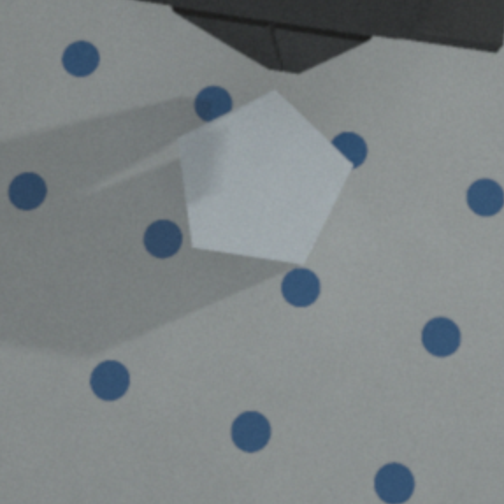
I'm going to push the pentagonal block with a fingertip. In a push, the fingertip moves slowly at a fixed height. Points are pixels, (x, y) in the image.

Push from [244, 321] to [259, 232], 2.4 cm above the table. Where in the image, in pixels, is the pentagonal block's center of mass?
[264, 187]

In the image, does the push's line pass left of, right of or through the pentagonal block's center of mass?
Through it

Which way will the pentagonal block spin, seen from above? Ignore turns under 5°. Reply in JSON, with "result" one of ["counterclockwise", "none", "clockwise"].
{"result": "none"}
